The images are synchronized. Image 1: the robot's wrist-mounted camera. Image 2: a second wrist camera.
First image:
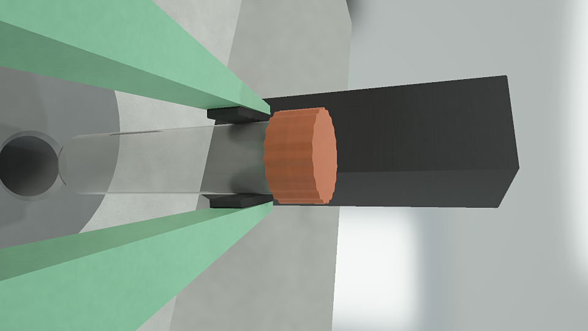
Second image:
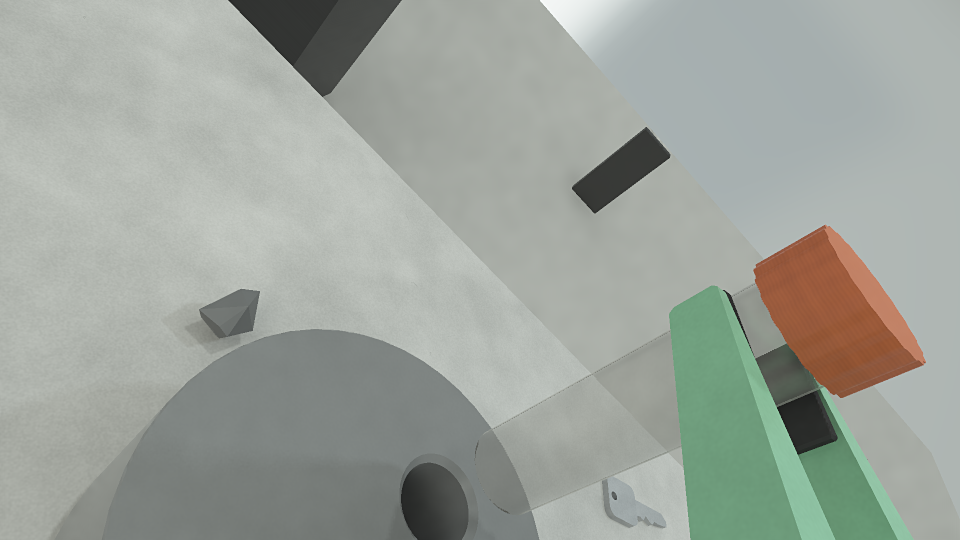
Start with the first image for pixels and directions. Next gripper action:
It's lined up and straight, so guide it straight in.
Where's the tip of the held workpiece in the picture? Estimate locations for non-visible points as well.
[83, 164]
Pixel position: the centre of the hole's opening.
[34, 165]
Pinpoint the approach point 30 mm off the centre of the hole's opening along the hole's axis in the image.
[97, 163]
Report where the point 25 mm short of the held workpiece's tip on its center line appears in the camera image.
[142, 162]
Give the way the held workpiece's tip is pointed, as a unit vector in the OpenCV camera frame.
[-0.94, 0.03, 0.34]
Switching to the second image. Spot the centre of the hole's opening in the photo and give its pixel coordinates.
[440, 502]
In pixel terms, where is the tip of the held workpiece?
[504, 471]
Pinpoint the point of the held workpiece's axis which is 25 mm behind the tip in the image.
[585, 432]
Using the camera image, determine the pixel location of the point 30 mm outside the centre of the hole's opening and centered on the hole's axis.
[522, 462]
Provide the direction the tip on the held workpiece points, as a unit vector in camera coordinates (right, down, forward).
[-0.66, 0.52, 0.55]
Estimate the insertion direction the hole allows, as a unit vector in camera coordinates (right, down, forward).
[-0.66, 0.52, 0.55]
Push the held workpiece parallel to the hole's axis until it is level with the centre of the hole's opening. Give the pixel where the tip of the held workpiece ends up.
[441, 502]
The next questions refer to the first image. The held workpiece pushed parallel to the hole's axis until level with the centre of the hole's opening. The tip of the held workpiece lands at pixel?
[34, 166]
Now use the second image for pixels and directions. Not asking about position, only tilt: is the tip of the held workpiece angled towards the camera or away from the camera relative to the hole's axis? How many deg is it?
0°
